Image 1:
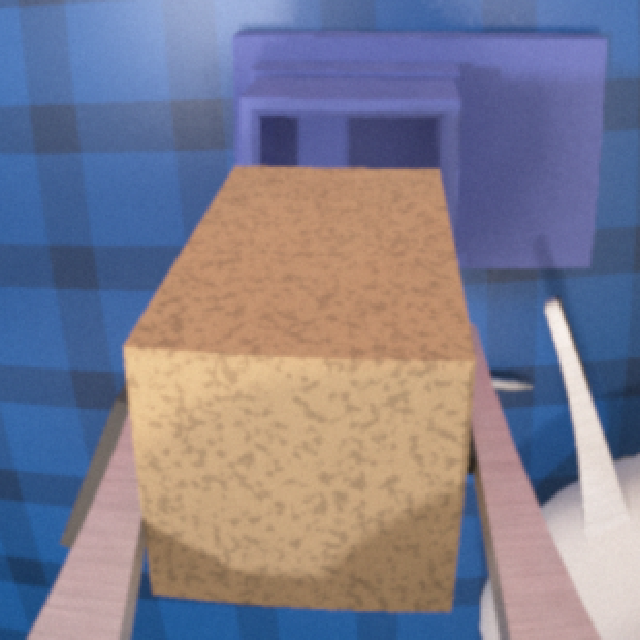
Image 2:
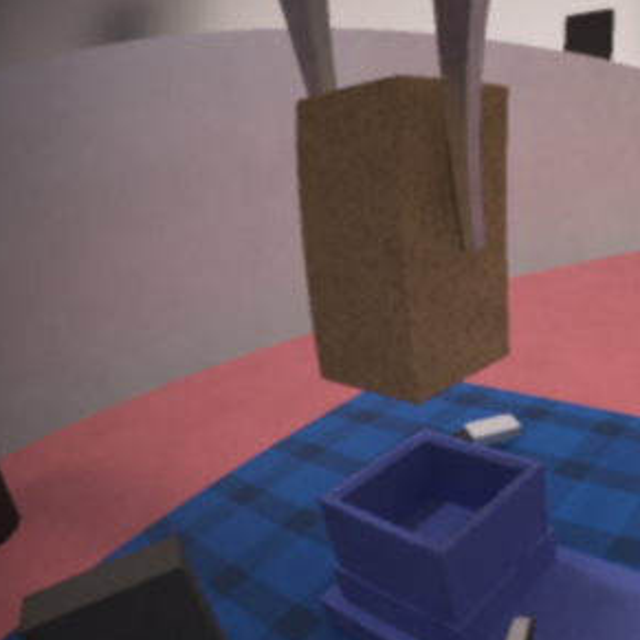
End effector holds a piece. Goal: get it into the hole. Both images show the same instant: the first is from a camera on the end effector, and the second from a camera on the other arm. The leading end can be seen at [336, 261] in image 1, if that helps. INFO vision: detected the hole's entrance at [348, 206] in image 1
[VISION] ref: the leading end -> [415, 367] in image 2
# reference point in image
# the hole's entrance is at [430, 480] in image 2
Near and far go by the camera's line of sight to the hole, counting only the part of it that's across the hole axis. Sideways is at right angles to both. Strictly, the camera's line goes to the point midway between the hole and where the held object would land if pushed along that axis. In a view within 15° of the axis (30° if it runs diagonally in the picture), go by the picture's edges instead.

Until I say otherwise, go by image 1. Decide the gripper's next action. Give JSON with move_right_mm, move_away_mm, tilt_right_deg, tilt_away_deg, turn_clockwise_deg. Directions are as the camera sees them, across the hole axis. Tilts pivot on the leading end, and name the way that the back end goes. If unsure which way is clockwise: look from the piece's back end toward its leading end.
{"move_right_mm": 1.0, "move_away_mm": 0.9, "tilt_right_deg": 0, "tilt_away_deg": 0, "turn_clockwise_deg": 0}
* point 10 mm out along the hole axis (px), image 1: [347, 218]
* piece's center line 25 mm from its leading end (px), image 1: [328, 310]
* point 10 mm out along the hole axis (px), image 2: [426, 455]
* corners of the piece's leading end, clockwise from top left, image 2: [324, 379], [413, 338], [506, 356], [418, 405]
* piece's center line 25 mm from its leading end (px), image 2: [408, 288]
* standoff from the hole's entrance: 40.5 mm
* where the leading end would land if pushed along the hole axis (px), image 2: [430, 478]
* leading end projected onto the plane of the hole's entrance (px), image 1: [345, 202]
